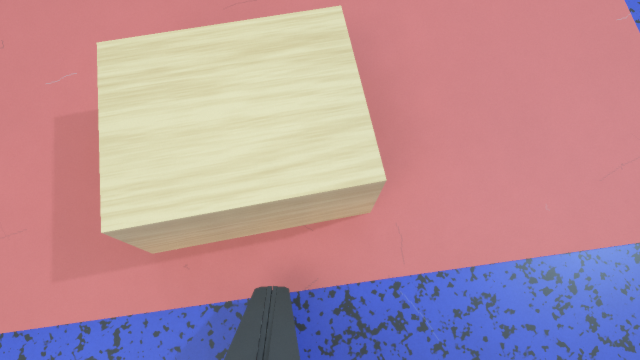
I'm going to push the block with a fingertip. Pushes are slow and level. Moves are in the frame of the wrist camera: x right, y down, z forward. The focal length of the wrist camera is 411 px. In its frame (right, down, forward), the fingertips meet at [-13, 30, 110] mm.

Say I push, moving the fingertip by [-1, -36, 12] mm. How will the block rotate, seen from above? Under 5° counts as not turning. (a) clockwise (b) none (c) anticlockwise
c

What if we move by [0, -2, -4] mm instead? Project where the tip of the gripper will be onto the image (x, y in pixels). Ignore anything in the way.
[270, 289]

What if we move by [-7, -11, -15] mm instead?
[233, 263]

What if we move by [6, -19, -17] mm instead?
[288, 229]

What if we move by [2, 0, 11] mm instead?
[283, 283]
